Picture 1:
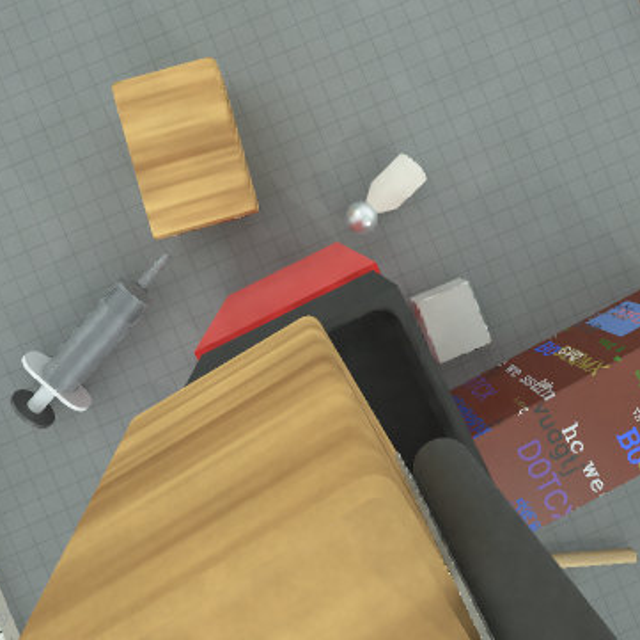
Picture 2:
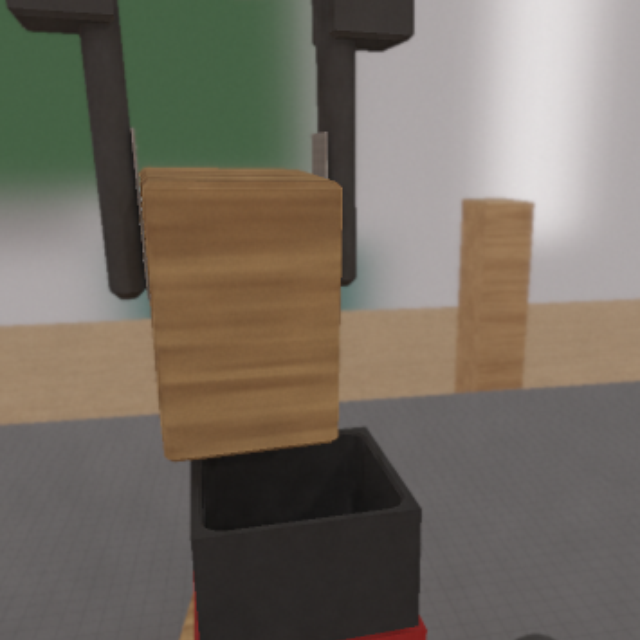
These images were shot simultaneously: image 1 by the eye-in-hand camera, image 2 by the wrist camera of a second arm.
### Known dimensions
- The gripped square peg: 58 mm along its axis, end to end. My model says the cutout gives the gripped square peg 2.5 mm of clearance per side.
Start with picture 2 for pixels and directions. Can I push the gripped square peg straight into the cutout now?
Not yet. Swing the gripped square peg's rear end 3° away from the viewer, pivoting on its tip. Twist it 4° clockwise, as seen from its rear end. Move the gripped square peg 12 mm to the right and 8 mm toward the viewer. Then guide it straight in.
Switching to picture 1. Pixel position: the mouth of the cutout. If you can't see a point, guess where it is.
(342,447)
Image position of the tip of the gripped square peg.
(274,454)
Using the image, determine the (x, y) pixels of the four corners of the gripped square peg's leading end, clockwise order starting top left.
(135,422), (309,318), (408,485), (239,588)
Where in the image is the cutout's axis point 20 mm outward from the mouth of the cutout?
(356,496)
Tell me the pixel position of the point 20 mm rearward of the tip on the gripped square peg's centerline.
(278,518)
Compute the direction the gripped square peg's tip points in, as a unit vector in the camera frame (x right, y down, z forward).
[-0.06, -0.05, 1.00]
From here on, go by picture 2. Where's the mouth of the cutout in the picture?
(293,473)
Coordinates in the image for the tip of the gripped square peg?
(243,418)
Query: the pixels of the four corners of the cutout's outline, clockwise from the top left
(199,446), (359,430), (407,504), (203,531)
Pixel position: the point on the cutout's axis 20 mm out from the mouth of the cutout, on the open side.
(291,395)
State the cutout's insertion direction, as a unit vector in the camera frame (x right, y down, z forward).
[0.00, 0.96, 0.29]
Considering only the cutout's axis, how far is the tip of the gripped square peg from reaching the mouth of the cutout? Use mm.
12 mm
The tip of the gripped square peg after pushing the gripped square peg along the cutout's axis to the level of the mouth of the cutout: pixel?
(245,462)
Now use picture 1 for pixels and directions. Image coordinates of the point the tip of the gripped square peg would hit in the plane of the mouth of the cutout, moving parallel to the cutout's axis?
(274,429)
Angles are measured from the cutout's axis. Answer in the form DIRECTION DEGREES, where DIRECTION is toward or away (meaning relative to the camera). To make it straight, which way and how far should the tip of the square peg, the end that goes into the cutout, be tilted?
away 3
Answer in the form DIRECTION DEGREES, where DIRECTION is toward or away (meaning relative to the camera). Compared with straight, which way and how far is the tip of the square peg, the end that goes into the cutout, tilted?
toward 3
